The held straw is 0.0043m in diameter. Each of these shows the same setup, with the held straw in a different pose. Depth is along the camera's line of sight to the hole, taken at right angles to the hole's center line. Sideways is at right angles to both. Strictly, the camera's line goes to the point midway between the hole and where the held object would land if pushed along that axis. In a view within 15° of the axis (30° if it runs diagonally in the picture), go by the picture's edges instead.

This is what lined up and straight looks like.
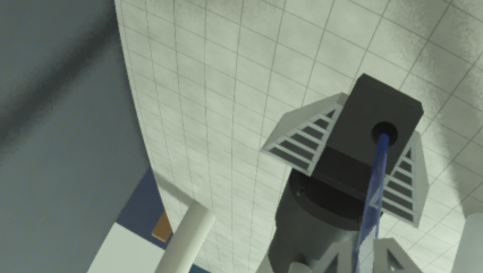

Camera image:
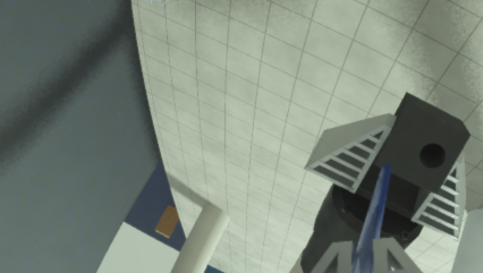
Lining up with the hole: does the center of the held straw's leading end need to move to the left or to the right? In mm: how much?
21 mm right
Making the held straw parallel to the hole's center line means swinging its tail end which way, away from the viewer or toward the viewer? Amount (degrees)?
8° away
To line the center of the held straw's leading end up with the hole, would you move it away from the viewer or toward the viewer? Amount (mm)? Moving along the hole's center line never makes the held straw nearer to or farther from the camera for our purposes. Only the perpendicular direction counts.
1 mm toward
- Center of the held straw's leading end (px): x=386, y=169

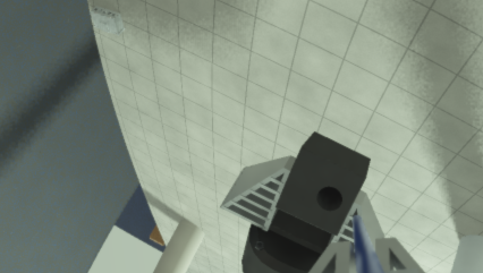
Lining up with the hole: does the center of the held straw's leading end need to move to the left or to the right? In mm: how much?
14 mm left
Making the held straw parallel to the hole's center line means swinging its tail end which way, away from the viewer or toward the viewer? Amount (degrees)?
20° away
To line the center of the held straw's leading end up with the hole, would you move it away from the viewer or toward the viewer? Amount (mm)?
0 mm
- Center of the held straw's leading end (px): x=357, y=219

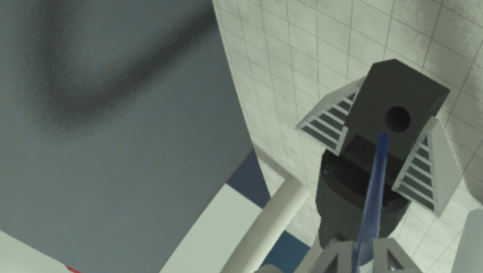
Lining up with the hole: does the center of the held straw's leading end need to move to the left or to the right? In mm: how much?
3 mm right
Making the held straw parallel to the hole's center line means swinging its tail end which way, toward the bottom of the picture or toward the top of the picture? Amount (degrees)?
0°
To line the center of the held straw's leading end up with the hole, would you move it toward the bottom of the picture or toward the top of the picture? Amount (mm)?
6 mm up
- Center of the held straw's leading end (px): x=383, y=138

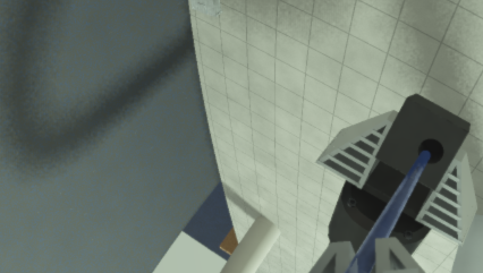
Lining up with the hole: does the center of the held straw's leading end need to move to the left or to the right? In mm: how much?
1 mm right
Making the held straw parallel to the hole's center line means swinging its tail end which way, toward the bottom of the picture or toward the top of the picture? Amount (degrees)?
0°
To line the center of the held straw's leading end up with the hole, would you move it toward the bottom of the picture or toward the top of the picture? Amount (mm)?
1 mm down
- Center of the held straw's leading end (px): x=425, y=155

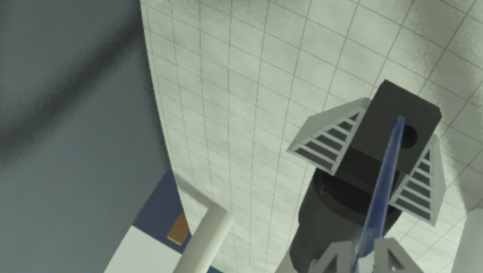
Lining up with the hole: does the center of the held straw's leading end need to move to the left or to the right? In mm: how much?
1 mm right
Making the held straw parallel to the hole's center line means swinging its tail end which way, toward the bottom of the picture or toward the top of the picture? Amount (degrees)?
5° up
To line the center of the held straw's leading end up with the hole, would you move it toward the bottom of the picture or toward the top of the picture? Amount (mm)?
11 mm down
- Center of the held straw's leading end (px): x=400, y=120

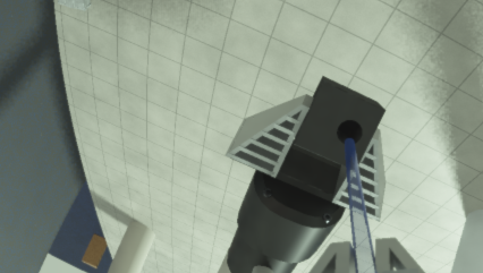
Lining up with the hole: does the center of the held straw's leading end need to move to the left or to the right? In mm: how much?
2 mm right
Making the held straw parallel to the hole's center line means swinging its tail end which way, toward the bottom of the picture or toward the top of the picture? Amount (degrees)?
0°
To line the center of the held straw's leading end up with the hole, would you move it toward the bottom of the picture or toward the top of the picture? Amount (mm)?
0 mm
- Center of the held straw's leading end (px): x=349, y=142

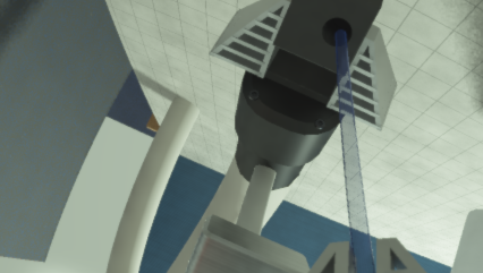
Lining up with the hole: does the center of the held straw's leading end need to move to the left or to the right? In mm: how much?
2 mm left
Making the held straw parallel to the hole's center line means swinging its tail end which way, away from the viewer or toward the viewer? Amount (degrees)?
5° toward
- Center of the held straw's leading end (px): x=340, y=34
